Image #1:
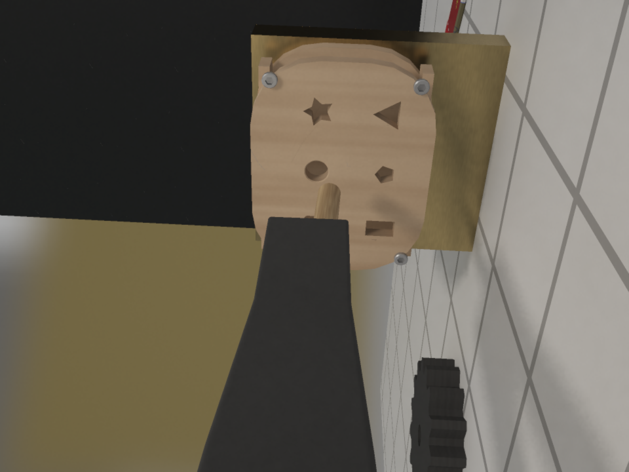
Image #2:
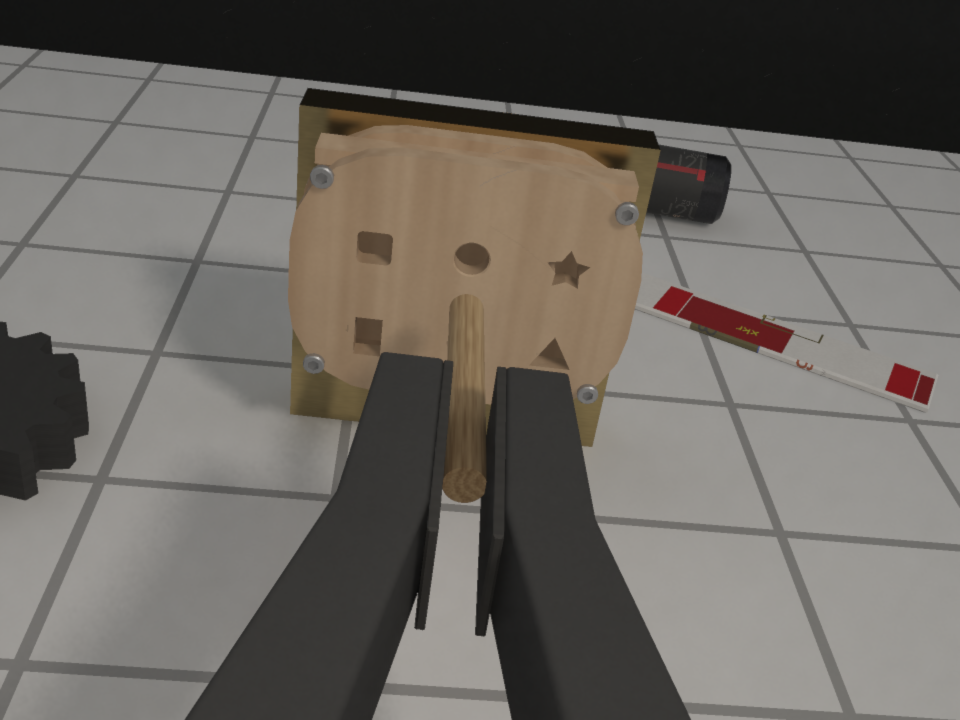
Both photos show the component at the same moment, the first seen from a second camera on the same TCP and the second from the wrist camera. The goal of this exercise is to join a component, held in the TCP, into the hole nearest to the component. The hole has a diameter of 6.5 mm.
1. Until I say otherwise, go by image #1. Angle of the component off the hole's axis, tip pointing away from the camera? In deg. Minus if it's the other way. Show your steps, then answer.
If it were straight, the component would be seen about 30° from end-on
It's seen about 29° from end-on
Its back end leans 30 - 29 = 1° closer to the camera, so its tip points farther from the camera
=> +1
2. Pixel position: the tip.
(329, 193)
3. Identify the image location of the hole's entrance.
(316, 171)
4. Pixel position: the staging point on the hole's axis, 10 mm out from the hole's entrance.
(315, 188)
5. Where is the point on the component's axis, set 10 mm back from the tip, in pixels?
(326, 211)
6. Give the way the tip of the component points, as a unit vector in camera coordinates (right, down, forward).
[0.08, -0.53, 0.84]
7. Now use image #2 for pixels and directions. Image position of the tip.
(466, 309)
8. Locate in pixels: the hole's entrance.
(471, 259)
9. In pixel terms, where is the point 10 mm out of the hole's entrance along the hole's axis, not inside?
(470, 285)
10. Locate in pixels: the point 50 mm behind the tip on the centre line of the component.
(464, 483)
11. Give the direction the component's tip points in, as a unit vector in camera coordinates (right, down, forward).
[-0.01, -0.52, 0.86]
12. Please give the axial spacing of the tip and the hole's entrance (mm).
11.6 mm
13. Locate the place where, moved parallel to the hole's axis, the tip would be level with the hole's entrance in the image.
(468, 278)
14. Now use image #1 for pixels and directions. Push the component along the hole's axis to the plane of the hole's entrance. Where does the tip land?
(330, 172)
